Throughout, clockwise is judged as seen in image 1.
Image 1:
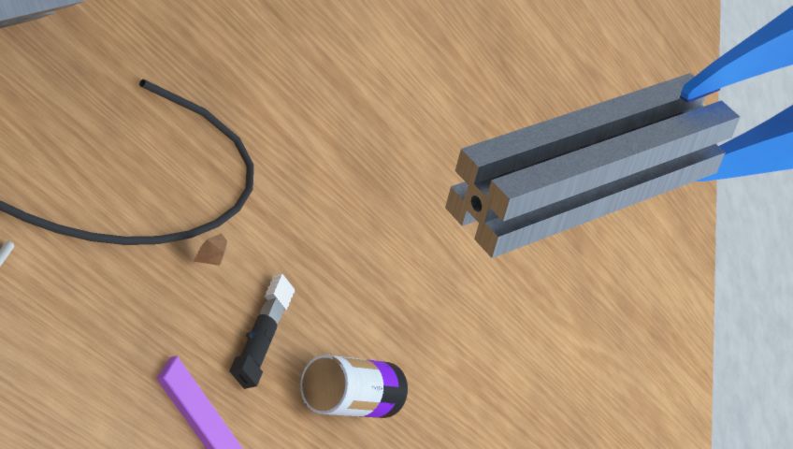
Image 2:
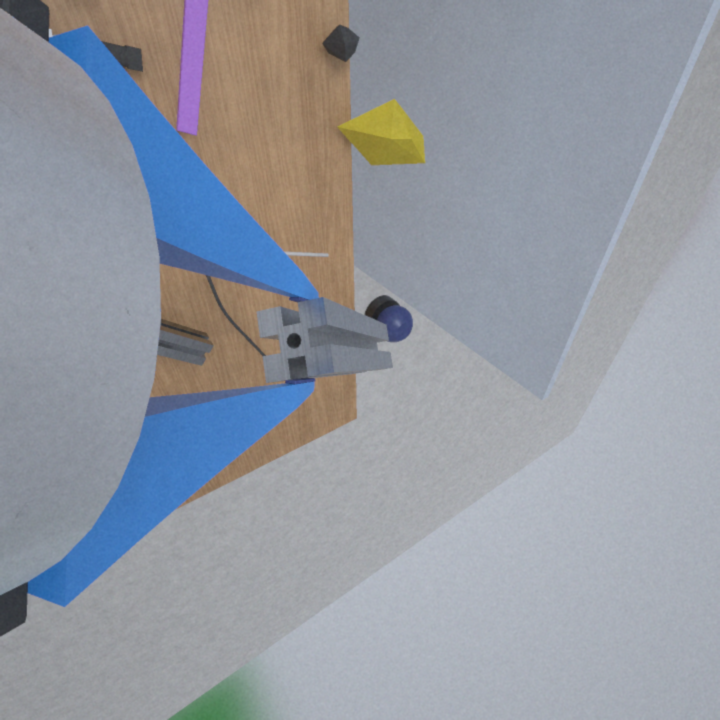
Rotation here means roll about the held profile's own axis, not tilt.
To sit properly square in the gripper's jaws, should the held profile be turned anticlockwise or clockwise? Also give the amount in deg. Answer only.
anticlockwise, 12°
